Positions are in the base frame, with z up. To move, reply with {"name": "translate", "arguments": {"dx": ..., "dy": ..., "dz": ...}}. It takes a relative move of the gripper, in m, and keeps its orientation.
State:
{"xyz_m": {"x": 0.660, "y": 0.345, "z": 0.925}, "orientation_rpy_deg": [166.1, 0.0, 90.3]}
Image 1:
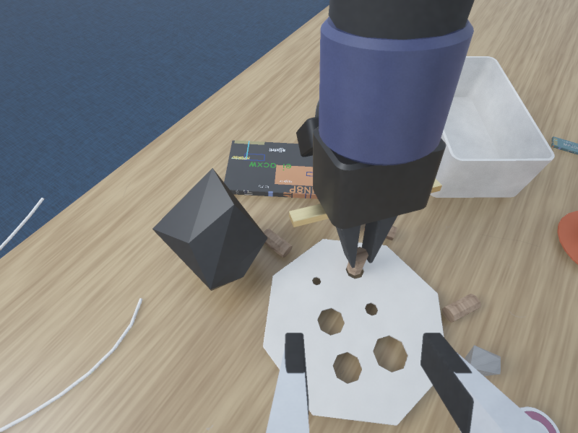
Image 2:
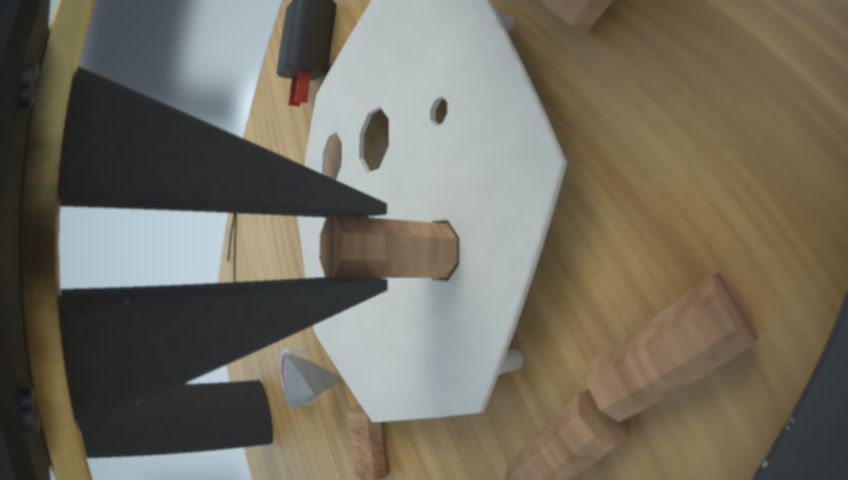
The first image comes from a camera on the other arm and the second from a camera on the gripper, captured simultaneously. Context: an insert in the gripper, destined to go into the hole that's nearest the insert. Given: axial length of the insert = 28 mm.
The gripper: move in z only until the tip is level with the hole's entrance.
{"name": "translate", "arguments": {"dx": 0.000, "dy": 0.000, "dz": -0.001}}
